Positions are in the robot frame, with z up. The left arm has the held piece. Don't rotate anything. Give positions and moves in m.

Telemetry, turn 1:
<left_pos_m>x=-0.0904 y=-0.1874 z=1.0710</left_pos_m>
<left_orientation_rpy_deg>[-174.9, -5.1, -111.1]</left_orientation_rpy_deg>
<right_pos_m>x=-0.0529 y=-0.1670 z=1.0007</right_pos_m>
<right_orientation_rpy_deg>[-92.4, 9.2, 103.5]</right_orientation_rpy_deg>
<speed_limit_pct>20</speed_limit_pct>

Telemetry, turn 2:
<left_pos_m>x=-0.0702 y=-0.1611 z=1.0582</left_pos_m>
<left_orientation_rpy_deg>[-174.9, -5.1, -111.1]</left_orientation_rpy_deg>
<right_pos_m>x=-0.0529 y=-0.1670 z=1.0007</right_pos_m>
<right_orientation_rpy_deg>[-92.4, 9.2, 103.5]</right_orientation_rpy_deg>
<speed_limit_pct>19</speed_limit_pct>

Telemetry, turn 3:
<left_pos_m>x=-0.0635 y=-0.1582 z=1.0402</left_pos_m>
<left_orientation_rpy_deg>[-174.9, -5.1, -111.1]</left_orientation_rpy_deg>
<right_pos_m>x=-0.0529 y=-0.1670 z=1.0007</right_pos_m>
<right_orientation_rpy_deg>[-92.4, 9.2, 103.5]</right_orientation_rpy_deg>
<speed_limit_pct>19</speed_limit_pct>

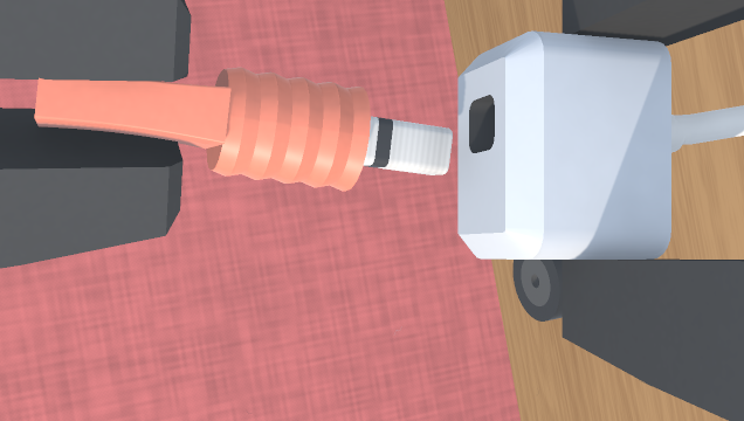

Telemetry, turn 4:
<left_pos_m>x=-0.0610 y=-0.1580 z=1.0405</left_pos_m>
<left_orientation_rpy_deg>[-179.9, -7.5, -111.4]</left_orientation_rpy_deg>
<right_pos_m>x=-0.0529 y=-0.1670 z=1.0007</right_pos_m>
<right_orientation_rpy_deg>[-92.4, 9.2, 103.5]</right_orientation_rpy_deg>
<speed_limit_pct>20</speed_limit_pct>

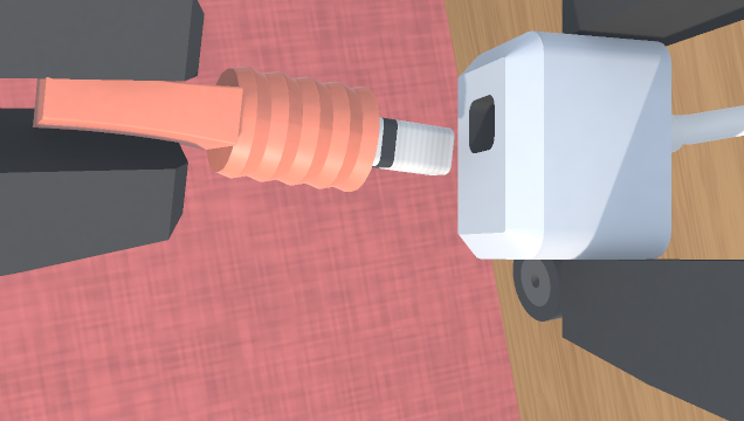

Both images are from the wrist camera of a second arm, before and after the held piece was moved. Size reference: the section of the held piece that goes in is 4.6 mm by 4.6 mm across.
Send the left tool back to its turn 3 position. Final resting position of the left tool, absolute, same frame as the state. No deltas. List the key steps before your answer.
Now at x=-0.0610 y=-0.1580 z=1.0405
Move by x=-0.0025 y=-0.0002 z=-0.0003
x: -0.0610 - 0.0025 = -0.0635
y: -0.1580 - 0.0002 = -0.1582
z: 1.0405 - 0.0003 = 1.0402
So: x=-0.0635 y=-0.1582 z=1.0402
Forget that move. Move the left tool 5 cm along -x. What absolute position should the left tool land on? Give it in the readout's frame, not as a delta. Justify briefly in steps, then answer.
Now at x=-0.0610 y=-0.1580 z=1.0405
Move by x=-0.0500 y=0.0000 z=0.0000
x: -0.0610 - 0.0500 = -0.1110
y: -0.1580 + 0.0000 = -0.1580
z: 1.0405 + 0.0000 = 1.0405
So: x=-0.1110 y=-0.1580 z=1.0405
